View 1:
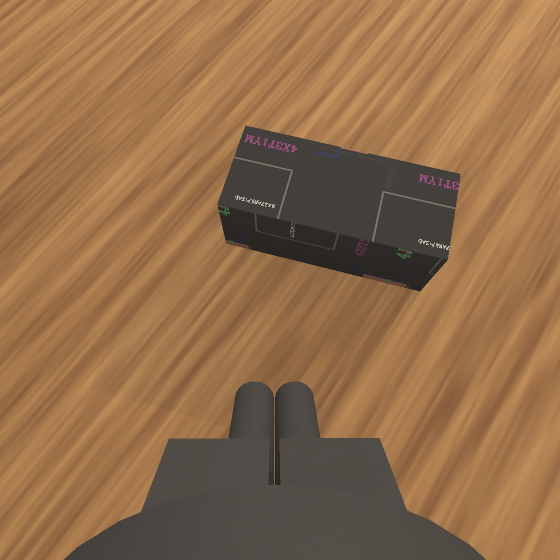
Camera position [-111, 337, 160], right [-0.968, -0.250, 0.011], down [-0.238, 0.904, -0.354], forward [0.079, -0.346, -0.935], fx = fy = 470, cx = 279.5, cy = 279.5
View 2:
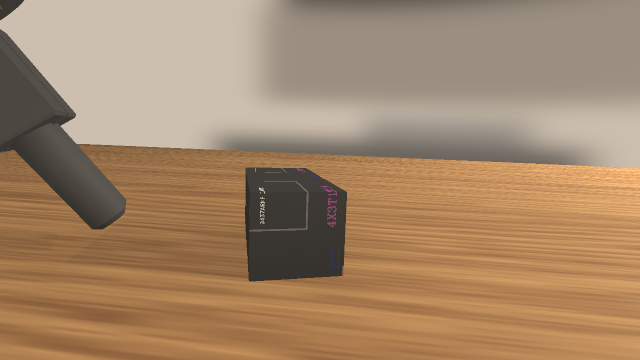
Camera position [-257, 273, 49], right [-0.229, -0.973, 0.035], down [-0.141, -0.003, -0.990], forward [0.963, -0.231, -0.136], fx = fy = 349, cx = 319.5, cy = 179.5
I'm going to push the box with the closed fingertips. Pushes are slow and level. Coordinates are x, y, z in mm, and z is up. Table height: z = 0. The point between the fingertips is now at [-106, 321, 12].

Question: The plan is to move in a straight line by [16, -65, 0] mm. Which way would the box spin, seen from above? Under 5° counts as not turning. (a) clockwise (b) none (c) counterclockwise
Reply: a

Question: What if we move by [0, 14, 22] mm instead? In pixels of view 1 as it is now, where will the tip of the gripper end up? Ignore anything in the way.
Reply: [260, 445]
